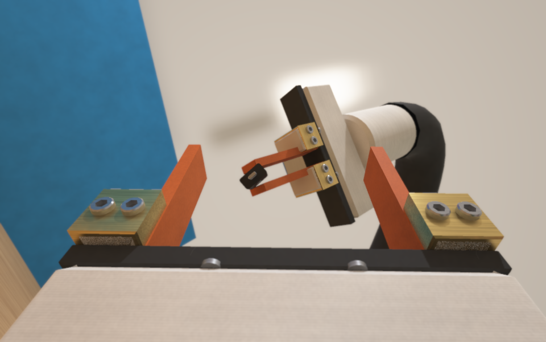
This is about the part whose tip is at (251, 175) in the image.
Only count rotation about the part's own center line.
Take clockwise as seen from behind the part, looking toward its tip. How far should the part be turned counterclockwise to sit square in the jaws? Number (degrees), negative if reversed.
20
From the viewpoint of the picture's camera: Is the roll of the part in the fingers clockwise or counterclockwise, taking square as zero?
counterclockwise
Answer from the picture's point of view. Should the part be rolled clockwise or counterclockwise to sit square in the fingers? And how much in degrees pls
clockwise, 20 degrees
